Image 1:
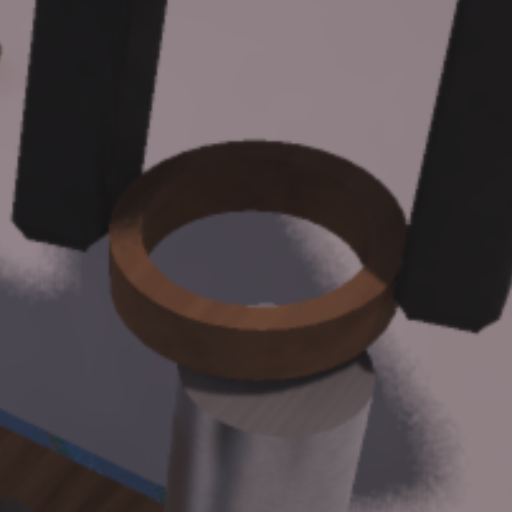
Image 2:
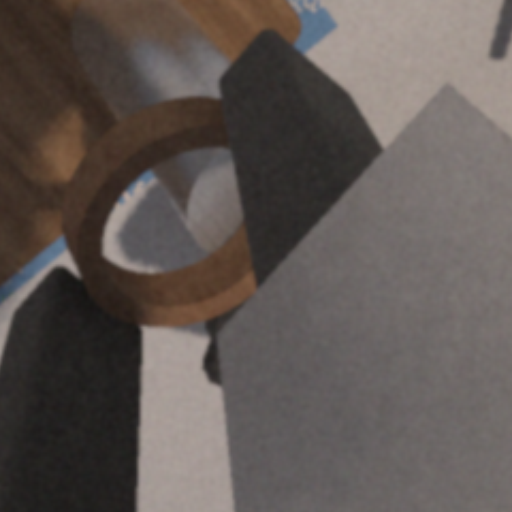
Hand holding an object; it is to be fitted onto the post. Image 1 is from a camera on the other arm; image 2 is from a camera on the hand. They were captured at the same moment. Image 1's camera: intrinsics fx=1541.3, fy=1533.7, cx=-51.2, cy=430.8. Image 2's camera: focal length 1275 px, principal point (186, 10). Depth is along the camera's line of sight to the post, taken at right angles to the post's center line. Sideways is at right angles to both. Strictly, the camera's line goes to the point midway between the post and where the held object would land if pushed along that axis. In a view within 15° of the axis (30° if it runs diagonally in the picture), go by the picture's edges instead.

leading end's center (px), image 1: (253, 281)
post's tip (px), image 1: (275, 367)
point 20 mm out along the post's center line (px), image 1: (300, 203)
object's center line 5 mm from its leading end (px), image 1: (255, 244)
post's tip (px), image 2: (256, 199)
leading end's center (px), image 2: (174, 197)
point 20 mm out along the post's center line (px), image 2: (323, 287)
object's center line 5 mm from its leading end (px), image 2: (188, 220)
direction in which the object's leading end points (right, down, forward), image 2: [-0.35, -0.43, 0.83]
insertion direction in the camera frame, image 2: [-0.34, -0.38, 0.86]
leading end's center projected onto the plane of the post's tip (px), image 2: (171, 193)
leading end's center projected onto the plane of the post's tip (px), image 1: (252, 288)

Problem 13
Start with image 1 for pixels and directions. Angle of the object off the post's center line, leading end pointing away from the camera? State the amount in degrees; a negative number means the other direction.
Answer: 2.0

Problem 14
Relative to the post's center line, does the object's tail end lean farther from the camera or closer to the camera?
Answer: closer

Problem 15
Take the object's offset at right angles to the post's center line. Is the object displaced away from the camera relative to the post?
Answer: Yes

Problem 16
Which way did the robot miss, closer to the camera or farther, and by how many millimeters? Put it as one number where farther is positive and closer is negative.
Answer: +11.6 mm

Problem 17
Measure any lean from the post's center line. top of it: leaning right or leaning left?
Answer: left

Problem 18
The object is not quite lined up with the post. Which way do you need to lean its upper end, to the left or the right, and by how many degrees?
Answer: To the right, 2.5°
